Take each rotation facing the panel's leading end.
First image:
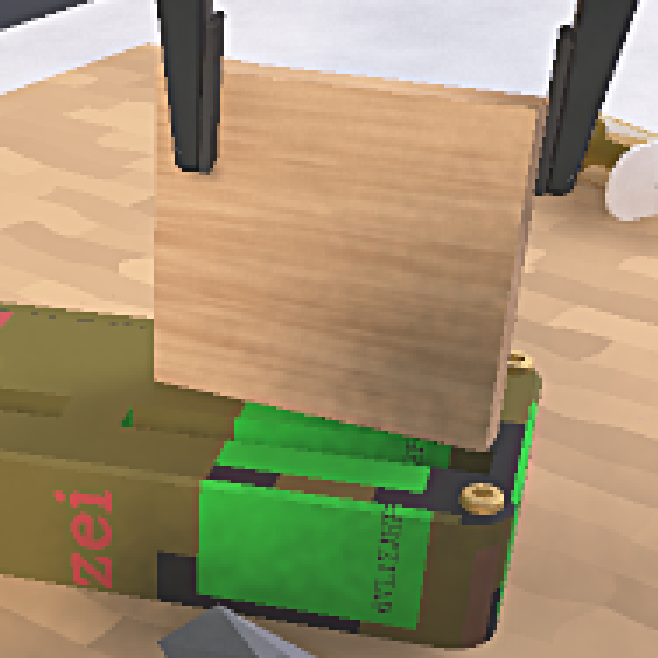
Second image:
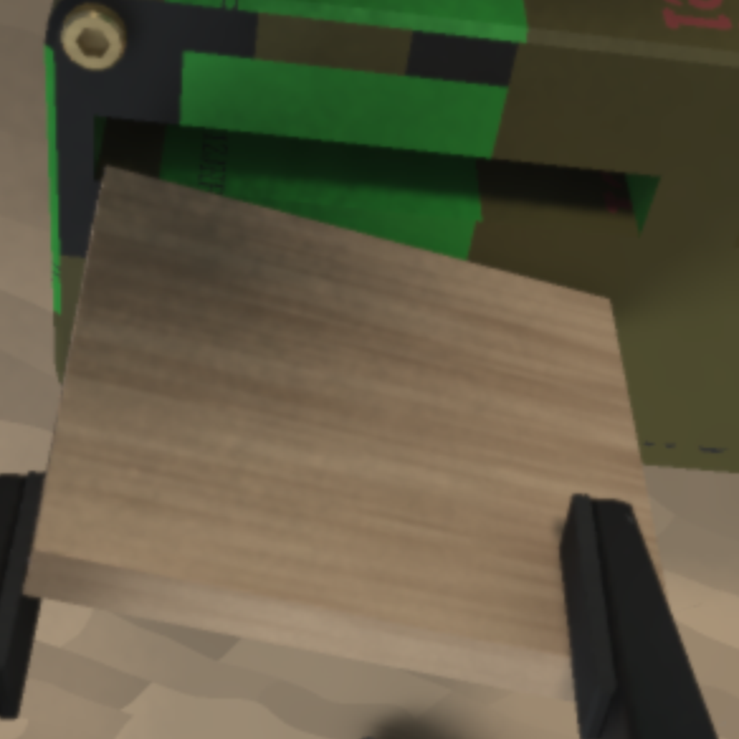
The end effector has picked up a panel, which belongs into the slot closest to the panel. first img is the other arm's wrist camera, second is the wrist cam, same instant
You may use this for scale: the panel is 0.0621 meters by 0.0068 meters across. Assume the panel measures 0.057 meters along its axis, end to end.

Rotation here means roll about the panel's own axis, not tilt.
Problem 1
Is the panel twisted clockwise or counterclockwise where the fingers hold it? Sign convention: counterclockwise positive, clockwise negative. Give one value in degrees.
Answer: 15
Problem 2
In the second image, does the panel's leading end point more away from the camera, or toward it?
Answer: Away
